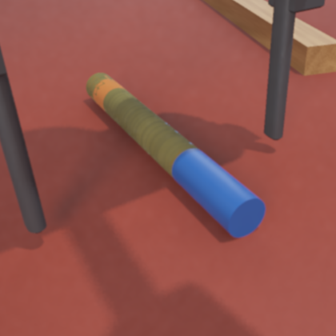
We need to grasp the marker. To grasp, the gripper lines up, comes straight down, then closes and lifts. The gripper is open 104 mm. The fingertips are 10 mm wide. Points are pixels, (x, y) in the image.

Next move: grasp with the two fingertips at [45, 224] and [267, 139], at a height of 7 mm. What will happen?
It's held firmly, and lifts cleanly.
